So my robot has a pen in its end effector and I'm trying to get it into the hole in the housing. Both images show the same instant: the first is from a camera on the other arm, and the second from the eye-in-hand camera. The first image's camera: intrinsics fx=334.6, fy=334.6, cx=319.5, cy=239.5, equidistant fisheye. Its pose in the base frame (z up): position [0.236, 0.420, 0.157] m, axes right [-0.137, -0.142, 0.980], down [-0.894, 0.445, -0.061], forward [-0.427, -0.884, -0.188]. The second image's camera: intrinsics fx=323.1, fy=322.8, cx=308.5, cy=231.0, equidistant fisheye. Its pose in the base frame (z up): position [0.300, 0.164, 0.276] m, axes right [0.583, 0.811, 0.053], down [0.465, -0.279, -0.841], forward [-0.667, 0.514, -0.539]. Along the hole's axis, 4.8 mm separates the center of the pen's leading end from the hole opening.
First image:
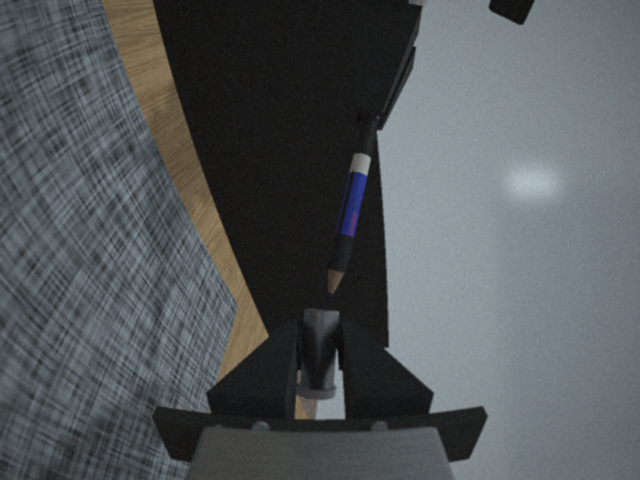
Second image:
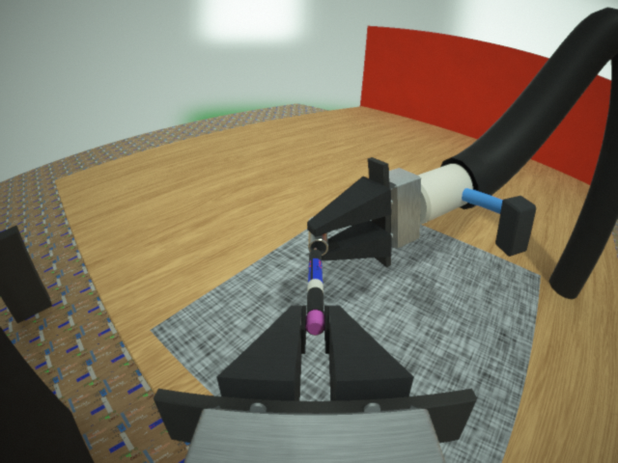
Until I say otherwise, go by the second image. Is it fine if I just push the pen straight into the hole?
Not yet. Swing the pen's rear end 9.9 degrees farther from the camera, pivoting on its leading end. Shift the pen 2 mm right and 3 mm farther from the camera. Then slide it straight in.
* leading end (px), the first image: [328, 300]
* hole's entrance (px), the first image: [321, 310]
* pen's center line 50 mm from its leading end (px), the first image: [352, 201]
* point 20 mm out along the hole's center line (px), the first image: [324, 268]
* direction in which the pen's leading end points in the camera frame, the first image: [-0.23, 0.96, -0.14]
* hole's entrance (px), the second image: [318, 248]
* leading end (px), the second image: [315, 248]
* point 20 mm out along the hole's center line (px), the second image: [318, 261]
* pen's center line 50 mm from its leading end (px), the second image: [315, 275]
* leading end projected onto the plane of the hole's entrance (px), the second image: [315, 245]
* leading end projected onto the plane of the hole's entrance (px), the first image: [328, 310]
